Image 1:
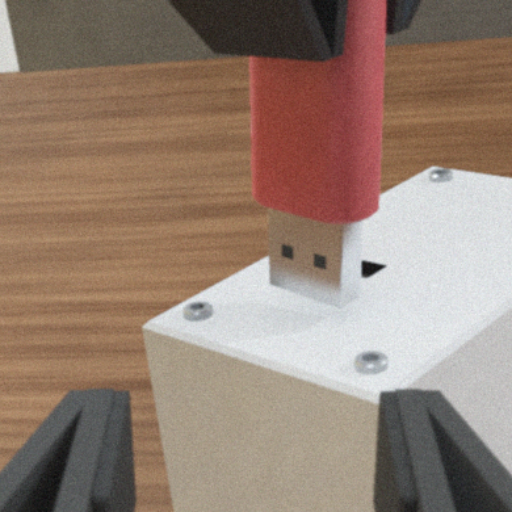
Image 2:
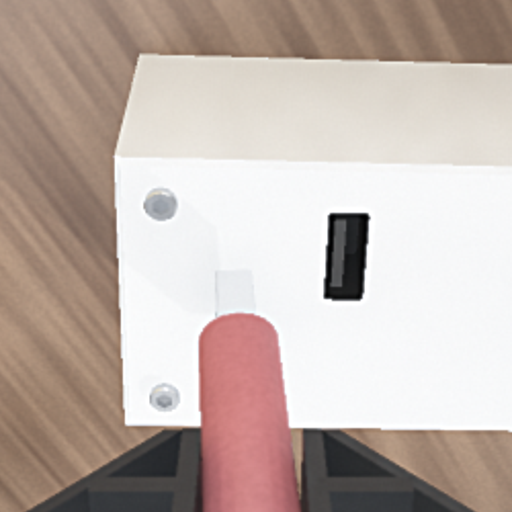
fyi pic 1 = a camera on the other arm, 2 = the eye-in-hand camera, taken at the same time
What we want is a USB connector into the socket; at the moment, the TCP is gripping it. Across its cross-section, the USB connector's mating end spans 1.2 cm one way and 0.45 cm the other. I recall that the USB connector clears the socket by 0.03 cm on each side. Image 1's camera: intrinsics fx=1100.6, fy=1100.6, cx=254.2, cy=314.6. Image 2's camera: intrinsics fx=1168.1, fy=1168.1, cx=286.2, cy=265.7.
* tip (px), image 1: [314, 291]
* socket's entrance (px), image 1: [342, 263]
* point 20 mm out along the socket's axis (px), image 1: [331, 129]
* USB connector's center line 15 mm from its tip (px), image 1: [314, 182]
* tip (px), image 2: [233, 308]
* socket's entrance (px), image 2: [346, 257]
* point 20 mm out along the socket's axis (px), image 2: [358, 349]
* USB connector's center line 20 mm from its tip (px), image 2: [241, 416]
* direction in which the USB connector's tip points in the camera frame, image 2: [-0.08, -0.56, 0.82]
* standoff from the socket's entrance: 3 mm
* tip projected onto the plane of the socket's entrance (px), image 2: [233, 297]
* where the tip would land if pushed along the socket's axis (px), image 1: [315, 309]
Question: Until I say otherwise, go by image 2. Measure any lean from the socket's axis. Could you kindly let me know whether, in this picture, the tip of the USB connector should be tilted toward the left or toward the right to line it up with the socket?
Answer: The tip should be tilted toward the right.
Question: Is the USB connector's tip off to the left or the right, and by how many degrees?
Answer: The left, 3°
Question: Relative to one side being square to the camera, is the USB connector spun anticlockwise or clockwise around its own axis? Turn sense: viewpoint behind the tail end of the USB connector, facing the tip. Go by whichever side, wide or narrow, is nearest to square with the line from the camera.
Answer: clockwise
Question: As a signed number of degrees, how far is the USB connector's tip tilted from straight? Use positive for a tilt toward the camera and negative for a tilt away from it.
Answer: +4°
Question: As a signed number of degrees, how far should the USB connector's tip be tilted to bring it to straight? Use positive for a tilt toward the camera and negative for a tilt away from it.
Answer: -4°
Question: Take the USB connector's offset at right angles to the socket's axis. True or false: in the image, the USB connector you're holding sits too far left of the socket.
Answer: True
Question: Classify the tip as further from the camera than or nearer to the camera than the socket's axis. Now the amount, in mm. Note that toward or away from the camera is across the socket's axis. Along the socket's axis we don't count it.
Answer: further, 5 mm
